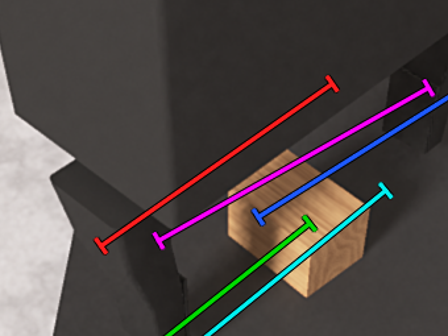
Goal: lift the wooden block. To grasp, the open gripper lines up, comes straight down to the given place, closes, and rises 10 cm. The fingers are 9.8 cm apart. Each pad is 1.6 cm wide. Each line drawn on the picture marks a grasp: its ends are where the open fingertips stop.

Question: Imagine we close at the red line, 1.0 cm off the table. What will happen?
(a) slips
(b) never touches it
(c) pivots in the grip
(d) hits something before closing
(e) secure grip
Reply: b
